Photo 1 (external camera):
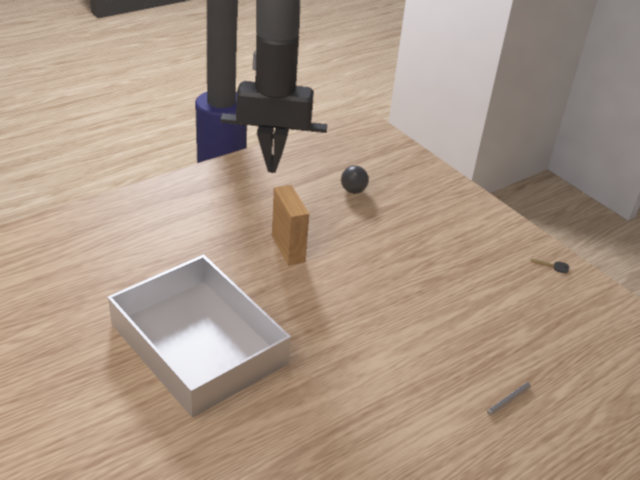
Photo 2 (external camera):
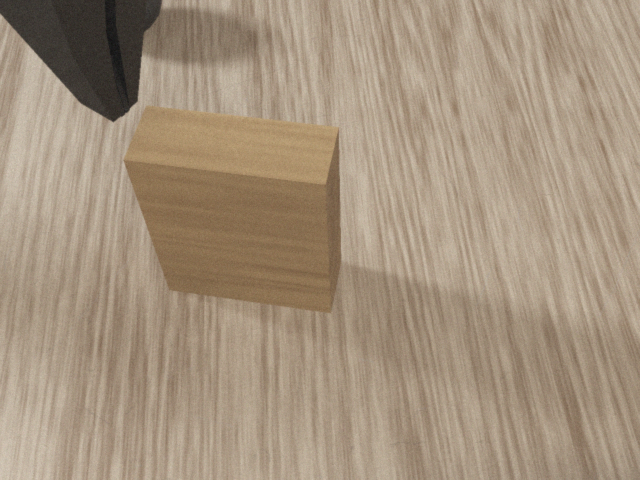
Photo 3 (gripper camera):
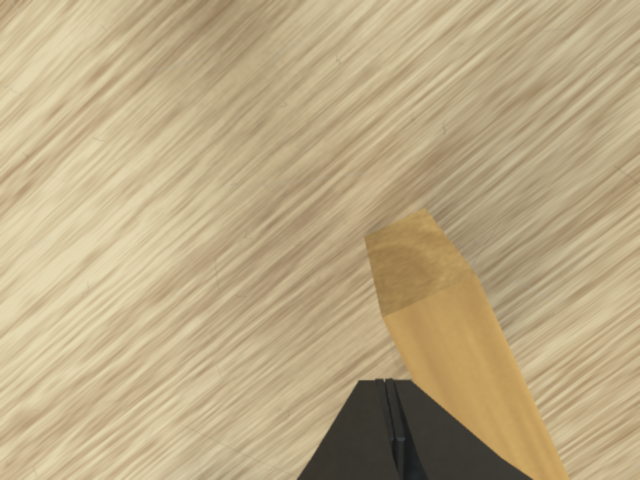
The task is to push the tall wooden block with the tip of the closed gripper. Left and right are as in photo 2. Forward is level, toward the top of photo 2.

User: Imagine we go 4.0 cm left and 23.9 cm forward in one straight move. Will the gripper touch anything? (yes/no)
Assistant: no
